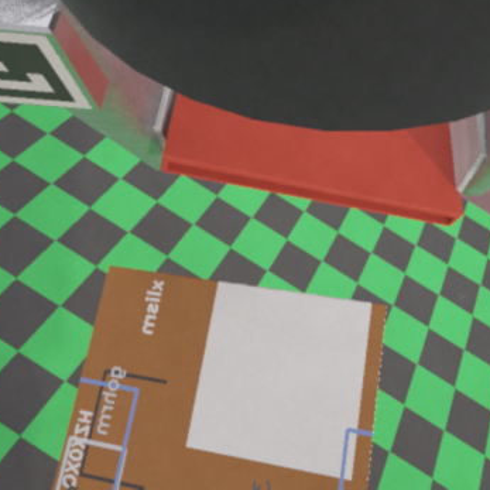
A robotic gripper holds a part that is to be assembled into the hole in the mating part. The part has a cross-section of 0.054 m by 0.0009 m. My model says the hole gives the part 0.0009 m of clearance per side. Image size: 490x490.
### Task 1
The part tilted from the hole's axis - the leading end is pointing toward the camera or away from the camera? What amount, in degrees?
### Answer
20° toward
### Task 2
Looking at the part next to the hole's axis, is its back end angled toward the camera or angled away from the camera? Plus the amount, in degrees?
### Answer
20° away
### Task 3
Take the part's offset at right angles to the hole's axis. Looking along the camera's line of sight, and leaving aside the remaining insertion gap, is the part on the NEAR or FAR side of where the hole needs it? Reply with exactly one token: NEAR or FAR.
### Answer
FAR
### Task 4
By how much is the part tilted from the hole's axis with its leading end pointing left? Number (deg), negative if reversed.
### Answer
-5
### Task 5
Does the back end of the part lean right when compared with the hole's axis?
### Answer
No
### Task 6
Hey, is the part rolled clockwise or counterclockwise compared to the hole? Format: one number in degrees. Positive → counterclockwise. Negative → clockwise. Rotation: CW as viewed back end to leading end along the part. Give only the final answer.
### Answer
26
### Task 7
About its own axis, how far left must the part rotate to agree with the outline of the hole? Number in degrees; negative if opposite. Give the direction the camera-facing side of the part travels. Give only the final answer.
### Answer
-26
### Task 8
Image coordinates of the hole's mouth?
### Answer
(320, 195)
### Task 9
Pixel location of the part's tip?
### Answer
(242, 284)
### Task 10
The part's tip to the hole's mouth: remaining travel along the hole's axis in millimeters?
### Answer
14 mm
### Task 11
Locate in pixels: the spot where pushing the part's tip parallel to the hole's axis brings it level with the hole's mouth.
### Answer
(249, 218)
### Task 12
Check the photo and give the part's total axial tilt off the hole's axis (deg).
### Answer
21
